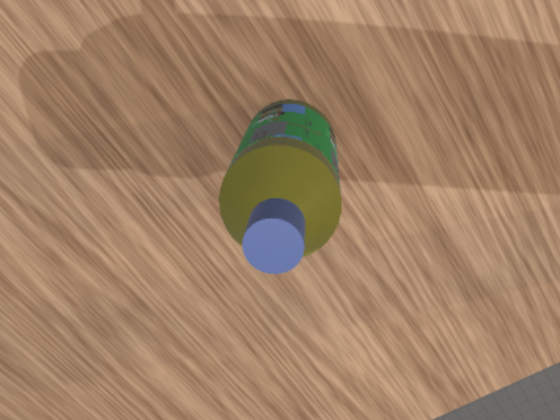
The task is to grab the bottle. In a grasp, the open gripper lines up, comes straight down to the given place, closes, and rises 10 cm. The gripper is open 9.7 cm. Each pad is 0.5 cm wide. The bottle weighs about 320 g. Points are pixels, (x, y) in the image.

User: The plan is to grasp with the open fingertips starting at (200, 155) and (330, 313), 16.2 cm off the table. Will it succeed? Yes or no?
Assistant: Yes
